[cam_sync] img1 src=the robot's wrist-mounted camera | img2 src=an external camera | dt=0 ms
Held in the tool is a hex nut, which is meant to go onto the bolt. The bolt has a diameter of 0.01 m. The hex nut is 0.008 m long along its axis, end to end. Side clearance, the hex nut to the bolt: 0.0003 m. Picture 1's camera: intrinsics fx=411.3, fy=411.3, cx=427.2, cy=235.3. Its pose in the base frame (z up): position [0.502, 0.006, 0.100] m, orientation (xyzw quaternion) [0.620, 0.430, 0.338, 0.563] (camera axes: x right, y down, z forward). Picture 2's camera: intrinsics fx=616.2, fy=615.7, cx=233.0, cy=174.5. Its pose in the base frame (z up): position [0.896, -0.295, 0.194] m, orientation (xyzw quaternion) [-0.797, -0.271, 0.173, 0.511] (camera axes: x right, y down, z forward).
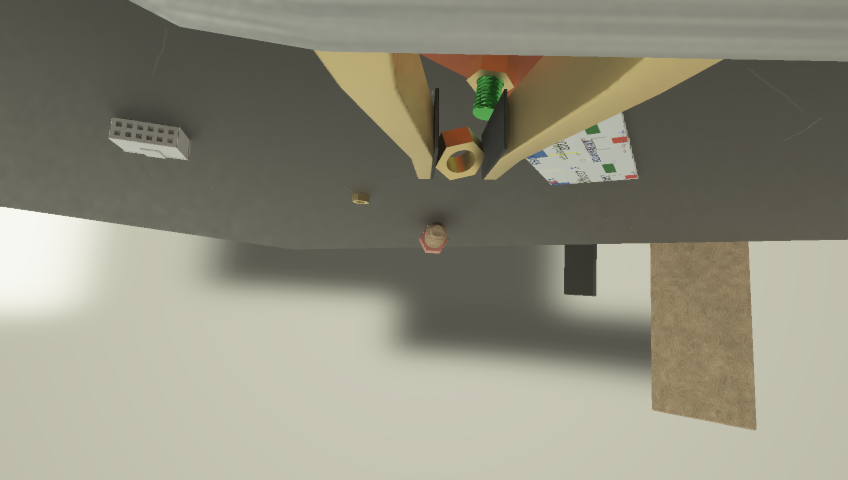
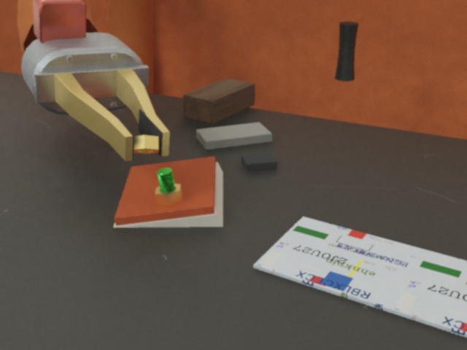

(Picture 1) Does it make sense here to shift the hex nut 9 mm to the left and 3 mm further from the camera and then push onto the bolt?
Not yet. That move goes the wrong way. Swing the hex nut's tail end 20° to the left and 26° further from the camera, pivoting on its leading end. Move the hex nut 9 mm to the right and 3 mm further from the camera. Then slide it straight on.
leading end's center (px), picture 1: [455, 145]
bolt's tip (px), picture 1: [485, 114]
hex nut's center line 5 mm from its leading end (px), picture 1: [458, 155]
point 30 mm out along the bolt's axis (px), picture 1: [472, 189]
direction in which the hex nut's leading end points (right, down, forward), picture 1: [-0.18, -0.79, 0.59]
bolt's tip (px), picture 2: [164, 170]
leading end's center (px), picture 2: [145, 151]
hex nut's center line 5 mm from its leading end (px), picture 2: [145, 143]
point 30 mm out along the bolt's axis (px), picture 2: [155, 126]
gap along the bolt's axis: 16 mm
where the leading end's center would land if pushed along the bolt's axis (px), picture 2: [150, 173]
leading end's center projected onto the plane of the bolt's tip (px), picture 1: [462, 107]

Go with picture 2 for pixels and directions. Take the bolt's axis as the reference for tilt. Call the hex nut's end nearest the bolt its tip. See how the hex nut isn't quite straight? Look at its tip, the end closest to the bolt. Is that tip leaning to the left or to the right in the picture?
Left
